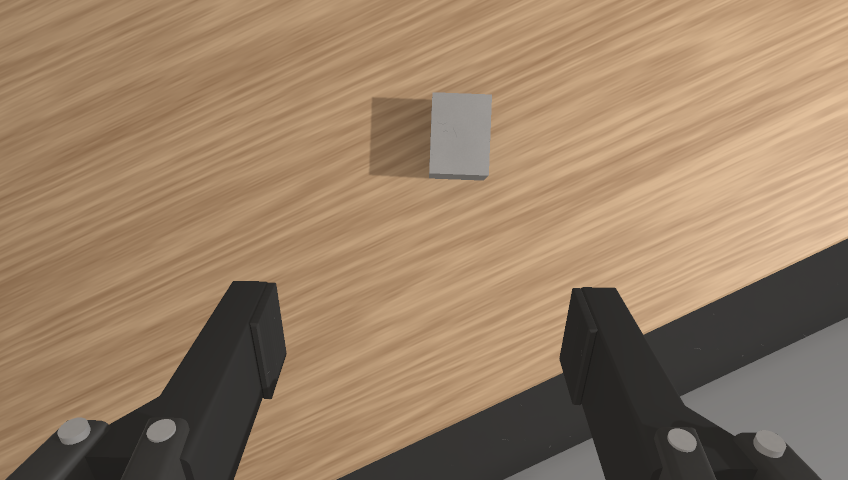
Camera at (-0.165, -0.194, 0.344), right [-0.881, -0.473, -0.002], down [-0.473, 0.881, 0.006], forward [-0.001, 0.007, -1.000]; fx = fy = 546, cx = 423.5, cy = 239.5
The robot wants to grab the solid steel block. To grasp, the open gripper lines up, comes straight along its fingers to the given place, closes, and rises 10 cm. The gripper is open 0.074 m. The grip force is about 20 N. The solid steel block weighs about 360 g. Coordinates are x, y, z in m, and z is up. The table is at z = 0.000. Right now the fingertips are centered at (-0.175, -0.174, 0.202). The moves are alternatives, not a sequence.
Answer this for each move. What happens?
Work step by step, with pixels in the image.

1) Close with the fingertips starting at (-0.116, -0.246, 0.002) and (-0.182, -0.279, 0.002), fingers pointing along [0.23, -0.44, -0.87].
Open fingertips: (395, 126) and (513, 128)
Their height above the table: 0.002 m
Way in: a finger hits the table at (390, 147).
Answer: A finger hits the table on the way in.

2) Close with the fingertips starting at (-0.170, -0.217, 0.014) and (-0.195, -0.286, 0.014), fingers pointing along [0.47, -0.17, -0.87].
Open fingertips: (450, 206) and (540, 124)
Their height above the table: 0.014 m
Way in: clear.
The fingers overlap it by 0.013 m from their tips.
They meet a corner or a slope.
That's too steep for friction to hold.
Answer: It slips out as the fingers close.
